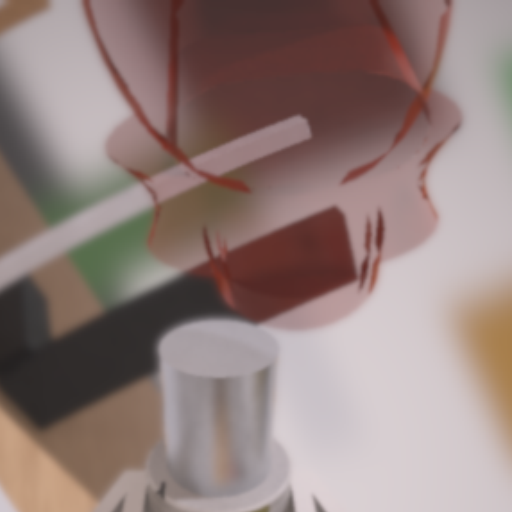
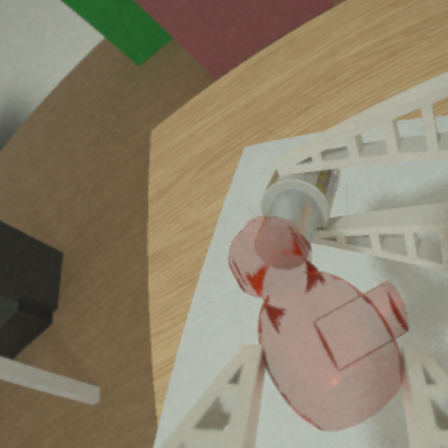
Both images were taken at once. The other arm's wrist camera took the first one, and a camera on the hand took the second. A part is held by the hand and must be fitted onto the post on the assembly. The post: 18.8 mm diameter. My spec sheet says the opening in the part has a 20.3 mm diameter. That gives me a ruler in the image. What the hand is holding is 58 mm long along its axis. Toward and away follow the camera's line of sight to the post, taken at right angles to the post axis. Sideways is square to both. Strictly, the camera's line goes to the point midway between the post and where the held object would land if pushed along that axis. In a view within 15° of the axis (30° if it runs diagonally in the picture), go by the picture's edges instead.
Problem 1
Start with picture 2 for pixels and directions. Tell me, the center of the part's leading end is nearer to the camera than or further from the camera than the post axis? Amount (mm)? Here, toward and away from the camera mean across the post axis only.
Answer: 9.9 mm nearer

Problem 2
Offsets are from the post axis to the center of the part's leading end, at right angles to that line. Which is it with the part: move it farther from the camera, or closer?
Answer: Move it farther from the camera, 9.9 mm.

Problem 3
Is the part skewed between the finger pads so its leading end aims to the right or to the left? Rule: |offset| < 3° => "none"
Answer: left

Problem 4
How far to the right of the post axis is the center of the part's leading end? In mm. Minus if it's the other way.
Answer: -4.6

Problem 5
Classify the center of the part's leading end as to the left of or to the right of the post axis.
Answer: left

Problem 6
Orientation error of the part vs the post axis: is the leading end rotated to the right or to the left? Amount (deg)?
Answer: 32° left

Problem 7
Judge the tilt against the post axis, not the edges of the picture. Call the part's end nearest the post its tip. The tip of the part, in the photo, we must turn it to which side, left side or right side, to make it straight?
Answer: right
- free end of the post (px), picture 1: x=219, y=345
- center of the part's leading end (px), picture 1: x=296, y=260
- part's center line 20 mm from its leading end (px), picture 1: x=287, y=158
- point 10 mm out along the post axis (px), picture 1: x=219, y=286
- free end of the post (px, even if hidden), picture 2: x=281, y=248
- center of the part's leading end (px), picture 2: x=265, y=250
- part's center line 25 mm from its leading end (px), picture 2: x=298, y=303
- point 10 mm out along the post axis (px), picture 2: x=274, y=267
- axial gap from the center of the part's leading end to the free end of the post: 14.9 mm
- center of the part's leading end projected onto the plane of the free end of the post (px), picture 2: x=276, y=221
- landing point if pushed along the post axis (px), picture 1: x=289, y=352

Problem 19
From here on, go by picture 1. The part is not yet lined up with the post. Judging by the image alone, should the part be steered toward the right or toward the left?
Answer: Toward the left

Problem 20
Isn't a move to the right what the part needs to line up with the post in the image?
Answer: No
